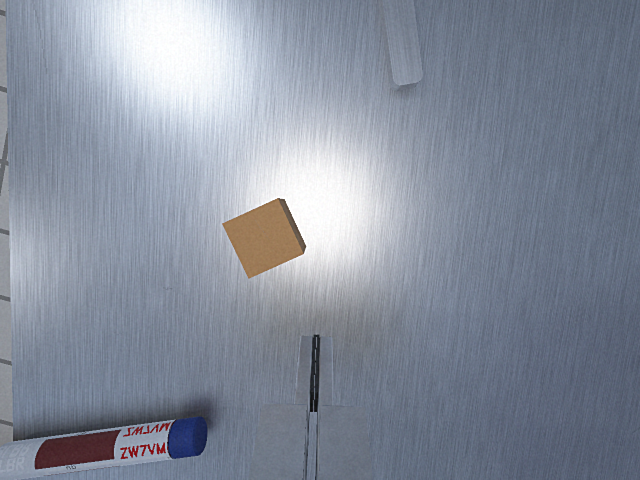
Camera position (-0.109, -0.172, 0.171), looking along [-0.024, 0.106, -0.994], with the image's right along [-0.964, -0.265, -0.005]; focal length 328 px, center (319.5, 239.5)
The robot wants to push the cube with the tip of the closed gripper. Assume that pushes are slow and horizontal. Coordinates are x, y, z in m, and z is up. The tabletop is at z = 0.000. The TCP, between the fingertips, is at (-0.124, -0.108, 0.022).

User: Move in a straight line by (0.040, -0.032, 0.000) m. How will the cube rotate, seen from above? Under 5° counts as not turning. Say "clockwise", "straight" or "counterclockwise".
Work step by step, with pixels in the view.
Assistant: The push goes from (316, 343) to (251, 257).
In the view, it goes mostly up.
The center of mass is at (268, 236). Projected to the push's height, it's at (264, 237).
The push's line passes left of the center of mass.
Pushing up, left of the center of mass, turns it clockwise.
Answer: clockwise
